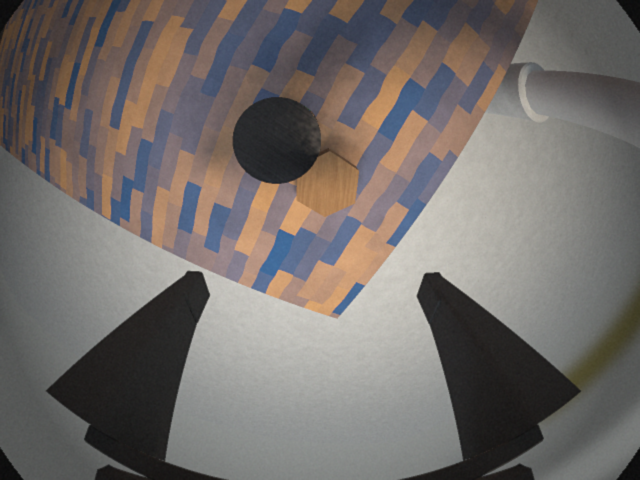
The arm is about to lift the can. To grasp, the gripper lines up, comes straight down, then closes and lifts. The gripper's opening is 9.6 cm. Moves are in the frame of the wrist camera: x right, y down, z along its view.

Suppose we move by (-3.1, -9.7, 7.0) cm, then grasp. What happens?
It's held firmly, and lifts cleanly.

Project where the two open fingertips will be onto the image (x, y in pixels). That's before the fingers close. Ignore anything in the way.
(218, 143) and (339, 139)

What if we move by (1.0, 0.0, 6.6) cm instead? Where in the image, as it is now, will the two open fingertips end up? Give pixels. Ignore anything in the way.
(262, 267) and (396, 268)

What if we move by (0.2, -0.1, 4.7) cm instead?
(242, 269) and (393, 270)
